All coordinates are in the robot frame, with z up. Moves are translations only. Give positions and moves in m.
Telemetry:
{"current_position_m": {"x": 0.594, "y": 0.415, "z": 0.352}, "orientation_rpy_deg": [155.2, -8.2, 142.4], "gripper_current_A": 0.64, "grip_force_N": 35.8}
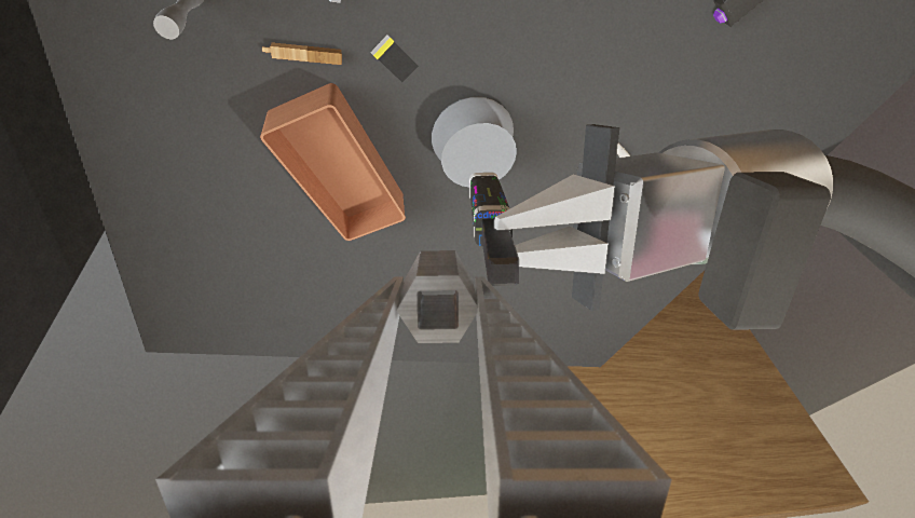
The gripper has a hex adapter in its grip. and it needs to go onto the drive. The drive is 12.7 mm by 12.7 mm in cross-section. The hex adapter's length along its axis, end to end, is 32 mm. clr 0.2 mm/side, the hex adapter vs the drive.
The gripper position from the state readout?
{"x": 0.594, "y": 0.415, "z": 0.352}
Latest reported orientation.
[155.2, -8.2, 142.4]
